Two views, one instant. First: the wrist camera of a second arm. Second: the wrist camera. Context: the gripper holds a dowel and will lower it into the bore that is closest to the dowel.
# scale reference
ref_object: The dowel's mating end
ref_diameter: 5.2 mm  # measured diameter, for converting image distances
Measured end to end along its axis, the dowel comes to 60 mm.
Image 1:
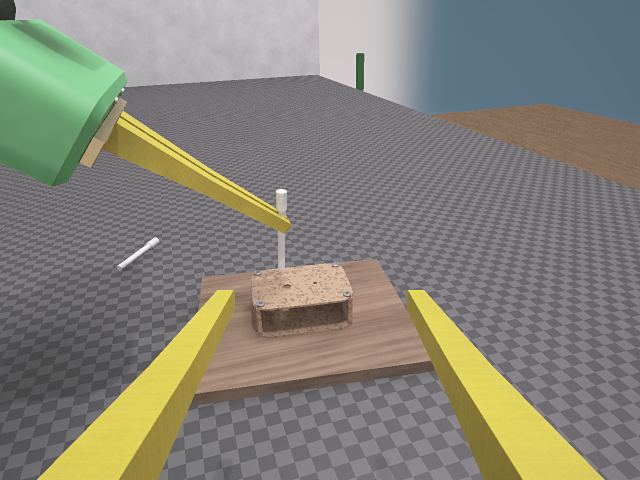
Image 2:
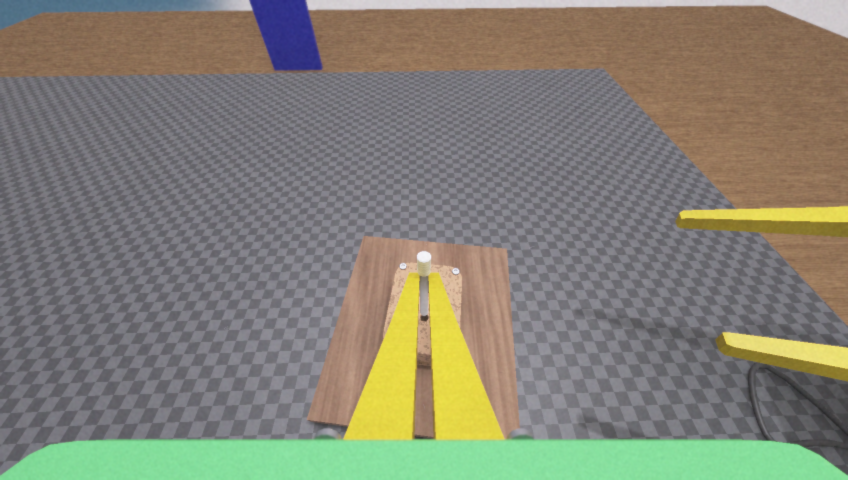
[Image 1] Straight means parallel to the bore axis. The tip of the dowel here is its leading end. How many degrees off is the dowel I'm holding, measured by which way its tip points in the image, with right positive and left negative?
-4°

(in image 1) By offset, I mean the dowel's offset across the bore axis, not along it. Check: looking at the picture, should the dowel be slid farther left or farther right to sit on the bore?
Farther right

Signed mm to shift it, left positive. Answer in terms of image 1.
-2.9 mm

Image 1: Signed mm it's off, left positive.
2.9 mm
